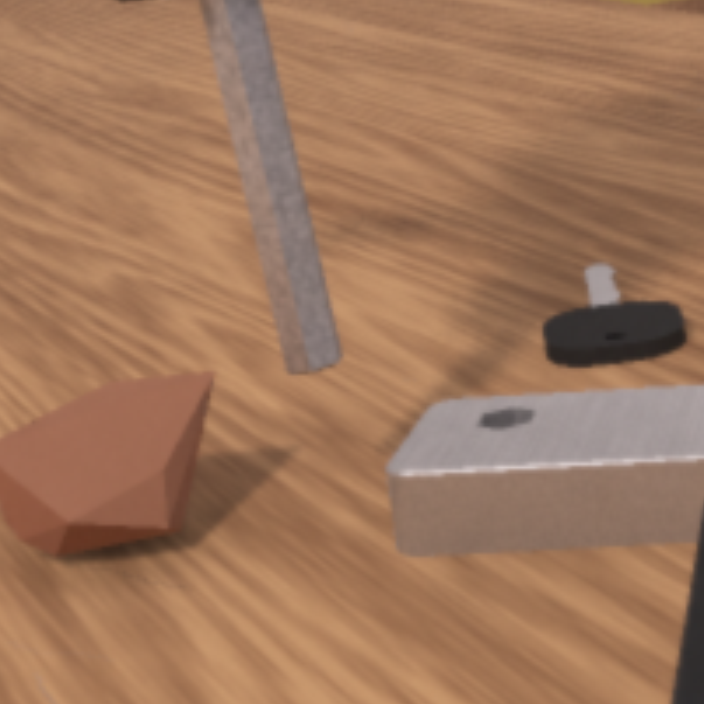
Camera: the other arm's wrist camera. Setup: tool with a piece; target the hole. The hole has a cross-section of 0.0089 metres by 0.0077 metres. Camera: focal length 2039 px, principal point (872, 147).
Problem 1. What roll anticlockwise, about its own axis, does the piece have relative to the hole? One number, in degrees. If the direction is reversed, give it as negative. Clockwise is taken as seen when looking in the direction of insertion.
11
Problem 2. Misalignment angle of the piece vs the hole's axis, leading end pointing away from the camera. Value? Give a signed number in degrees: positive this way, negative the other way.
-7
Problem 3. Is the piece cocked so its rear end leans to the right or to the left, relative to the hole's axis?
left
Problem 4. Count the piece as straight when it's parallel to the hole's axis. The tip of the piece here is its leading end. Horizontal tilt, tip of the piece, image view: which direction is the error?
Right
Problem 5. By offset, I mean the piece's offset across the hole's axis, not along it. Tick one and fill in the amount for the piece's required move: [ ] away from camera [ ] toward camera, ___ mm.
Toward camera, 11 mm
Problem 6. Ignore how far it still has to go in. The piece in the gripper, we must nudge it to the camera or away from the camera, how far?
To the camera, 11 mm.
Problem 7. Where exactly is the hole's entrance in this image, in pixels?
(506, 418)
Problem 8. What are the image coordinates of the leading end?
(315, 367)
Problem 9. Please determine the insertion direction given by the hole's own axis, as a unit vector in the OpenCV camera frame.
[0.08, 0.97, 0.23]
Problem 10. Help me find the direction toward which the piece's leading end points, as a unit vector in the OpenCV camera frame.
[0.19, 0.97, 0.13]
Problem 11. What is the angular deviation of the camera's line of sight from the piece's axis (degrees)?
80
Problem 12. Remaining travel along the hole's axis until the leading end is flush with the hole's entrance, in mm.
8 mm
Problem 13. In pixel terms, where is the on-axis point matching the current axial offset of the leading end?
(499, 362)
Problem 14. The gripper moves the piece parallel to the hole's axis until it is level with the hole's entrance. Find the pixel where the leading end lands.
(323, 422)
